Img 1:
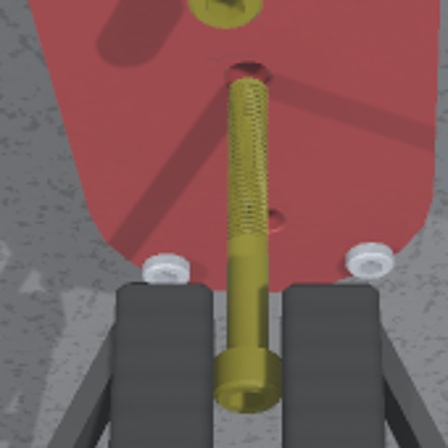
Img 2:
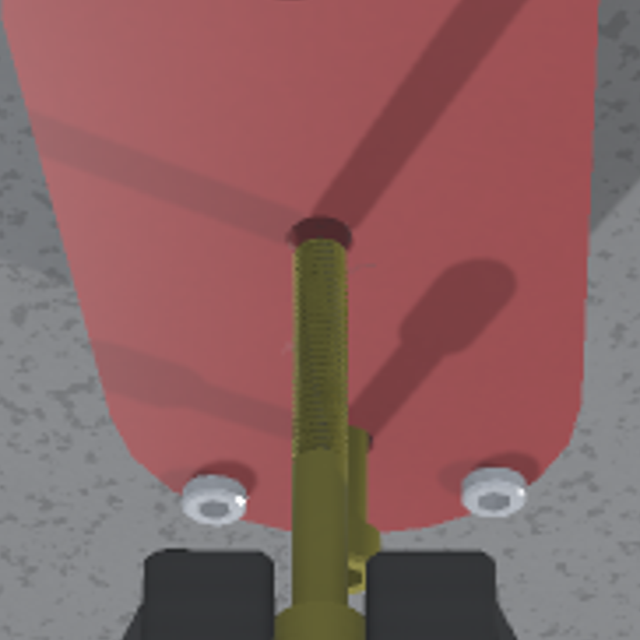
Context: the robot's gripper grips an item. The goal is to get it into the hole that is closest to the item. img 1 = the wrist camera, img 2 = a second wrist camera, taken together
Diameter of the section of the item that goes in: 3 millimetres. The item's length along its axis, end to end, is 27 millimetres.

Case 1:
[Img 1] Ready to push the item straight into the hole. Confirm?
Yes. It's lined up and straight, so guide it straight in.
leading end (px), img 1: (247, 89)
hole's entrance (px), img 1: (247, 78)
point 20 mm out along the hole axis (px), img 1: (252, 303)
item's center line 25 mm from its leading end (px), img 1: (247, 379)
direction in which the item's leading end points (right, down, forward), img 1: [0.00, -0.87, 0.50]
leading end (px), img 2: (320, 254)
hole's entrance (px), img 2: (320, 239)
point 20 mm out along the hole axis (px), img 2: (313, 542)
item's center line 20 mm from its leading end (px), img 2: (320, 561)
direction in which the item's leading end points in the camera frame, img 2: [0.00, -0.87, 0.50]
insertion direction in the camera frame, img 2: [0.01, -0.86, 0.50]
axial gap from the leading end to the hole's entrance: 1 mm
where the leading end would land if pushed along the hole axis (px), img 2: (320, 239)
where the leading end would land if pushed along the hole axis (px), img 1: (247, 78)

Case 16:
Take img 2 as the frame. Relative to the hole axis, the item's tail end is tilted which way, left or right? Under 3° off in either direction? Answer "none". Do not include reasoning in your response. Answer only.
none
